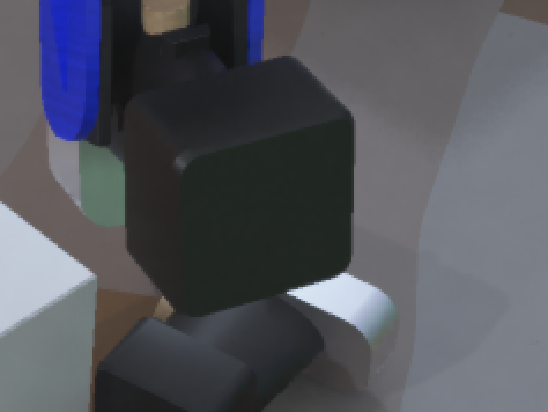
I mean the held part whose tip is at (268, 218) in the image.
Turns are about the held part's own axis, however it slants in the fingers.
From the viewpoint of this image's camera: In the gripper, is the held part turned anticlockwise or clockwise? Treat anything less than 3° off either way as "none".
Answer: Anticlockwise

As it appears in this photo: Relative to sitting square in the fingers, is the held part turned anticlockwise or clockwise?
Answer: Anticlockwise
